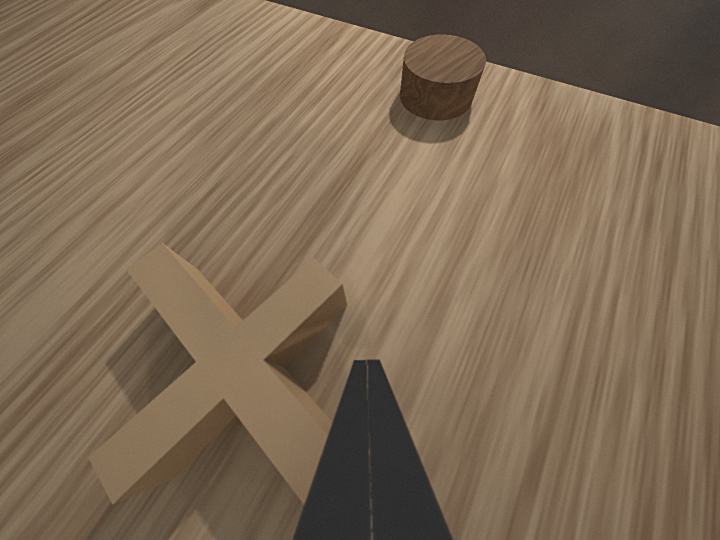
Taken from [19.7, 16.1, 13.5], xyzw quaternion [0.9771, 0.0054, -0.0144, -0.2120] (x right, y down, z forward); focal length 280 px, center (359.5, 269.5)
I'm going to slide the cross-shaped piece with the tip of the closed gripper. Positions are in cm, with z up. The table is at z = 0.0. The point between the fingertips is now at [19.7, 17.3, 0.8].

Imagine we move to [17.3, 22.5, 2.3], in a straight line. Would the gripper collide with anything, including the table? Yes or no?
Yes

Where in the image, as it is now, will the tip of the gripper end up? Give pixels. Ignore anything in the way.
[315, 243]

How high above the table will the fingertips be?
2.3 cm

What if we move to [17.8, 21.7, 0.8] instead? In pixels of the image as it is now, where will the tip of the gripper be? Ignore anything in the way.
[331, 272]
